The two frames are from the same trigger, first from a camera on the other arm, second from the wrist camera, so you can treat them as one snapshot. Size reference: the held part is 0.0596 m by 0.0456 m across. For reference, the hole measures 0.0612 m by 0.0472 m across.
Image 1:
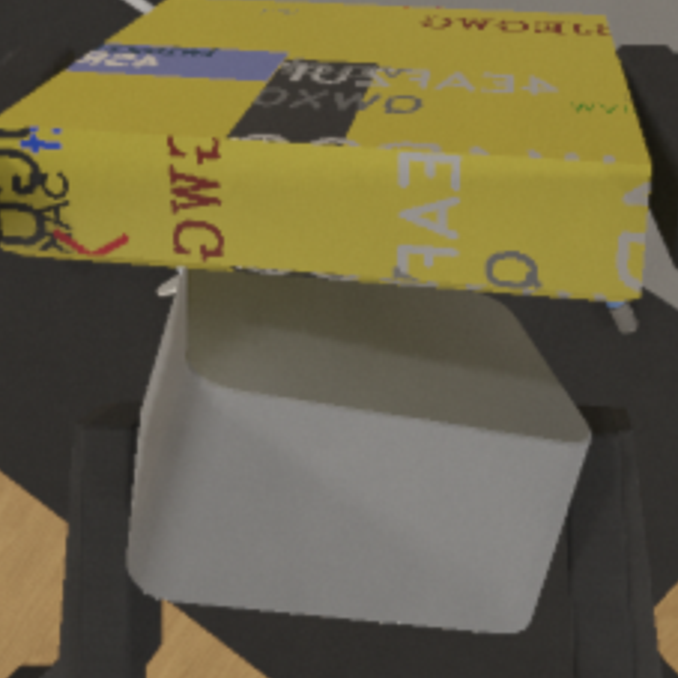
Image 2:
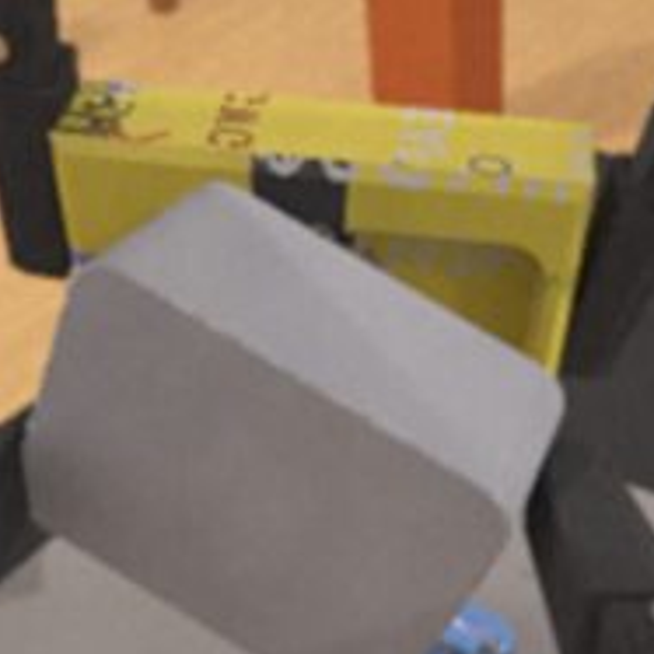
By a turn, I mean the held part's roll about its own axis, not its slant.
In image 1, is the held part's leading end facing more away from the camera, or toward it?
toward
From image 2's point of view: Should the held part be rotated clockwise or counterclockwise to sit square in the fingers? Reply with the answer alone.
counterclockwise
